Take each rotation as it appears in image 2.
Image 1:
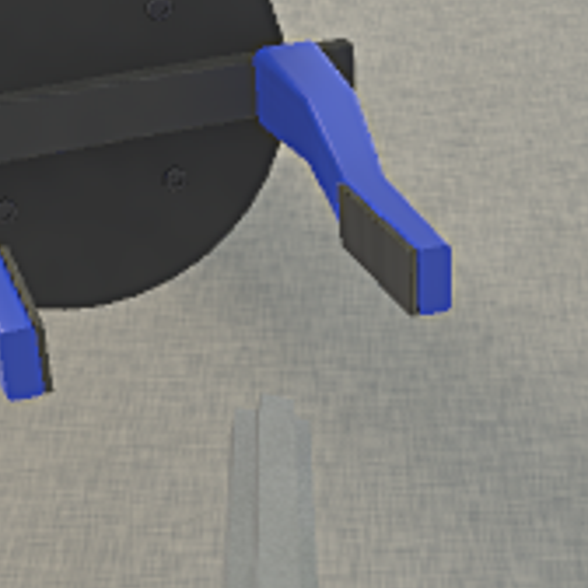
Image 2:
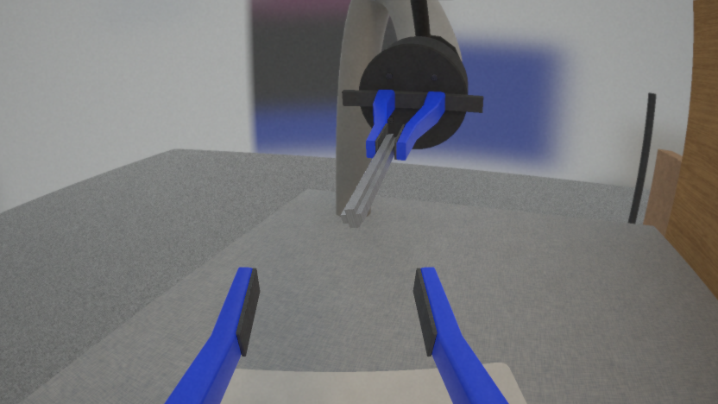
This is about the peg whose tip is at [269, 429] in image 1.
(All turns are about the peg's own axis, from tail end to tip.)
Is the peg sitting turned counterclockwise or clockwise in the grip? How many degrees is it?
counterclockwise, 12 degrees
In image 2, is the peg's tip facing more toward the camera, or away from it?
toward
